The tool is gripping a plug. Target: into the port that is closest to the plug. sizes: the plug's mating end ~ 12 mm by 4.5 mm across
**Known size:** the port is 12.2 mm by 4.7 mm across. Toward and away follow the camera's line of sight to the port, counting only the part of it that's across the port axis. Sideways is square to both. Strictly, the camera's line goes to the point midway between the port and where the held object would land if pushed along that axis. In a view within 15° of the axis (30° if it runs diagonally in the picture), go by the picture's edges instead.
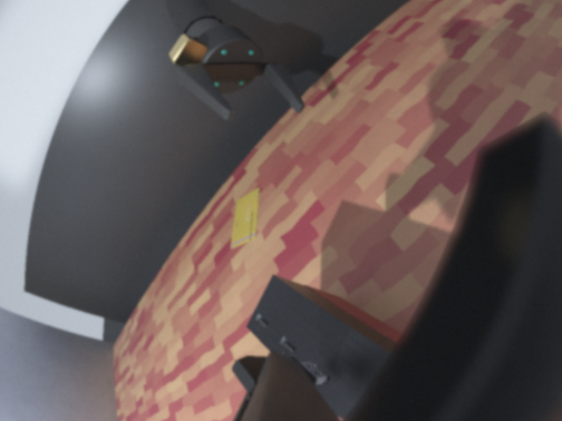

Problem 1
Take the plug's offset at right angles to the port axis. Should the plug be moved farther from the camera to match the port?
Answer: Yes
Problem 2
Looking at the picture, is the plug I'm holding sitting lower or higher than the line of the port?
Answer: higher
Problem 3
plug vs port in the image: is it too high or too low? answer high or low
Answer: high
